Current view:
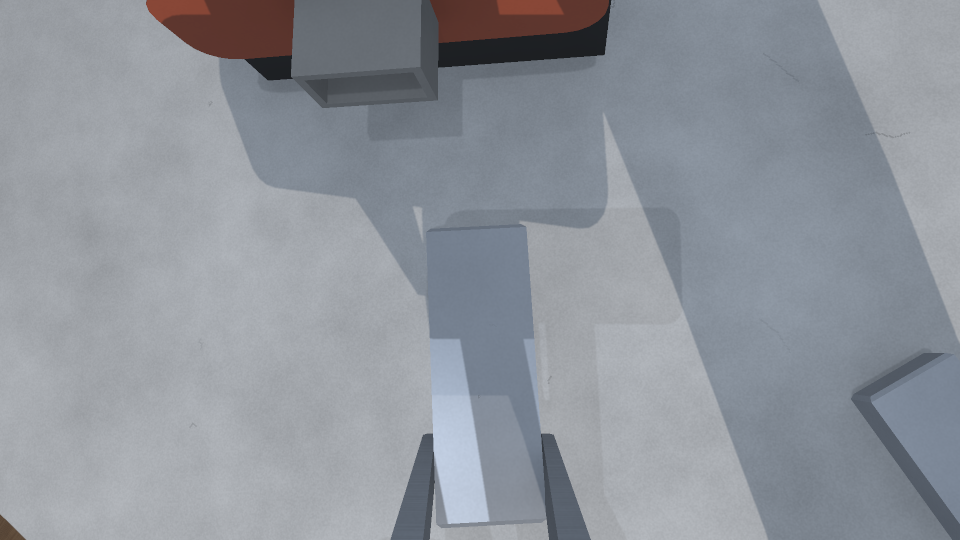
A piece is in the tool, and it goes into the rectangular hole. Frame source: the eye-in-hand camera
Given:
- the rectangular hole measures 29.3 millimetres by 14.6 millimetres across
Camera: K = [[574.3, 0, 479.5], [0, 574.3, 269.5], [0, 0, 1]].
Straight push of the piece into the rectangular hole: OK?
No. Swing the piece's rear end 3° left and 3° away from the camera, pivoting on its tip. Turn it 9° counterclockwise, as seen from its rear end. Shift the piece 30 mm left and 10 mm toward the camera. Then slide it straight in.
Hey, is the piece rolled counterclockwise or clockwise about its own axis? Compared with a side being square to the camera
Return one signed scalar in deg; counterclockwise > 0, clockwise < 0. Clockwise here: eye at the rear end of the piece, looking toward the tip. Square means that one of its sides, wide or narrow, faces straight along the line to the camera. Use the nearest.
0
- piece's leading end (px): (476, 231)
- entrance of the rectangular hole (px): (367, 89)
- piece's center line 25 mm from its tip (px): (480, 319)
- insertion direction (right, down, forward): [0.00, -0.99, 0.14]
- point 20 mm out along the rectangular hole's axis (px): (365, 160)
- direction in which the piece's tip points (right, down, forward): [-0.05, -0.98, 0.19]
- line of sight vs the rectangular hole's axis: 65°
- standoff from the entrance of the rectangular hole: 36 mm
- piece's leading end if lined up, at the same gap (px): (363, 220)
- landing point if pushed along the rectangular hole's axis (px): (476, 109)
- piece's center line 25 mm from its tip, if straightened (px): (476, 319)
